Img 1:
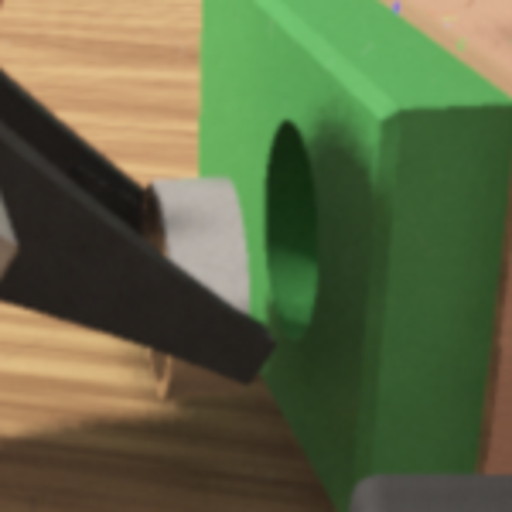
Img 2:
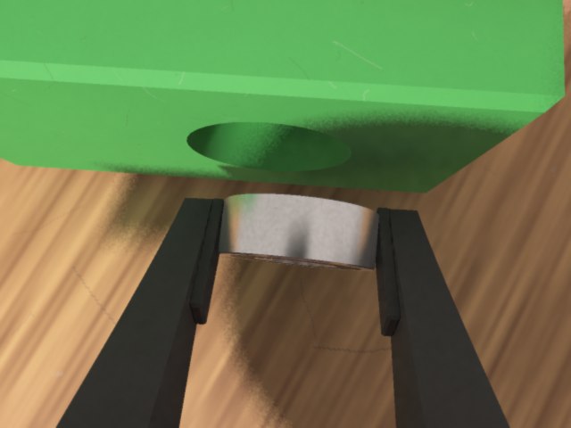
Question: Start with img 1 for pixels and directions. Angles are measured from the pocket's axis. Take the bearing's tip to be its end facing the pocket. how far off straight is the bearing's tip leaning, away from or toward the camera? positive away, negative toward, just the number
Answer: -2.2°
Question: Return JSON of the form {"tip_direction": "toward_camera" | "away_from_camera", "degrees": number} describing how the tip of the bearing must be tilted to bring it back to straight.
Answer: {"tip_direction": "away_from_camera", "degrees": 2.2}
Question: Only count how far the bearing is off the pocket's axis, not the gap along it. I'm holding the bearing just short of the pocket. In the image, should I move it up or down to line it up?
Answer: up
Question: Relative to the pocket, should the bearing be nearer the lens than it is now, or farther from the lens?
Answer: Farther
